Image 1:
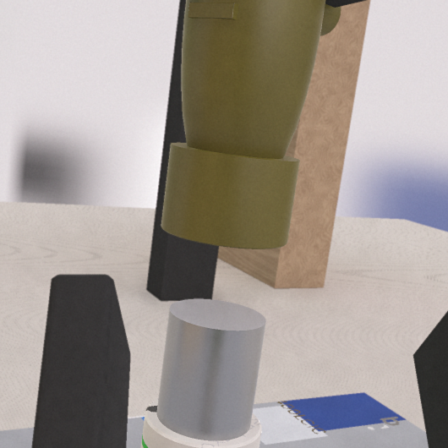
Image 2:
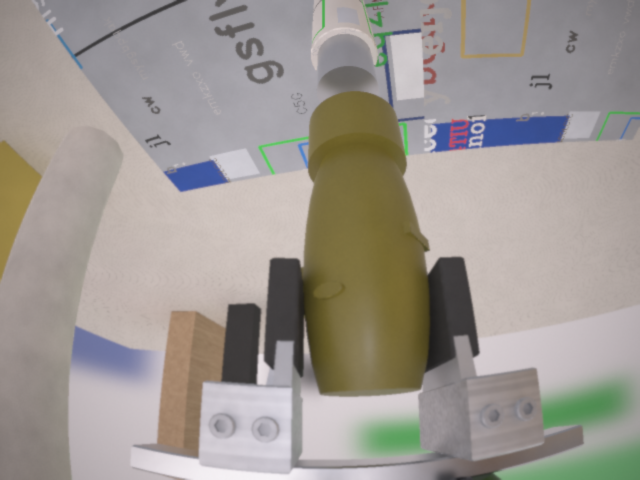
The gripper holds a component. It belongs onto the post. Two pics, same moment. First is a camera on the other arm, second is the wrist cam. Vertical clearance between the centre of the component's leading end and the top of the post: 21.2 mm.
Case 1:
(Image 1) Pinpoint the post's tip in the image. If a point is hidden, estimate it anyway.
(217, 313)
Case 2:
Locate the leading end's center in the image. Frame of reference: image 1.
(224, 234)
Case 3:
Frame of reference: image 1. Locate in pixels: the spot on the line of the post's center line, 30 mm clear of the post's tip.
(233, 200)
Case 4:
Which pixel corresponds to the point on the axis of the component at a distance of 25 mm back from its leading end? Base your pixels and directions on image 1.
(237, 136)
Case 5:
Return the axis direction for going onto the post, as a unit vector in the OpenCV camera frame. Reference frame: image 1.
[-0.12, 0.98, 0.18]
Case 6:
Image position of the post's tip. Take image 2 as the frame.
(347, 91)
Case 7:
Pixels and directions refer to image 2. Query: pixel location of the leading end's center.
(353, 126)
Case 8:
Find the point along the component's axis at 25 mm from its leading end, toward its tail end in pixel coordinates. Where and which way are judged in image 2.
(358, 178)
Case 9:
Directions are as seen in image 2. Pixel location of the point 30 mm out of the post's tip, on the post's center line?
(352, 141)
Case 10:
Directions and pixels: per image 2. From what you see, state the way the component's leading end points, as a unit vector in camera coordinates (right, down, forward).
[0.00, -0.86, 0.51]
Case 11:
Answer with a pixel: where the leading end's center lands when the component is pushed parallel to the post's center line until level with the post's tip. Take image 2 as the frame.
(350, 92)
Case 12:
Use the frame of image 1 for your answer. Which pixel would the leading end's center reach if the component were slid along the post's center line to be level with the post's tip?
(213, 313)
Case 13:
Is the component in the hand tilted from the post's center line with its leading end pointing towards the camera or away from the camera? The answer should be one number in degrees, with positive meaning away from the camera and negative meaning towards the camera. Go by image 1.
0
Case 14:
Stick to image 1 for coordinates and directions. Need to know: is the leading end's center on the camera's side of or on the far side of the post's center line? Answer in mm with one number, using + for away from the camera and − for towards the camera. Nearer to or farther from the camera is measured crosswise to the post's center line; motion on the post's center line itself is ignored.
0.1
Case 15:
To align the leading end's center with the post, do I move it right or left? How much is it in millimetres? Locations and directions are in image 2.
1.0 mm left
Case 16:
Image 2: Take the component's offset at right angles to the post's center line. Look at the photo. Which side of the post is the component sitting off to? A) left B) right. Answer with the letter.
B
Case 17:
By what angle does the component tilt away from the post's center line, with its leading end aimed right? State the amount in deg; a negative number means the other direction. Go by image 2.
0
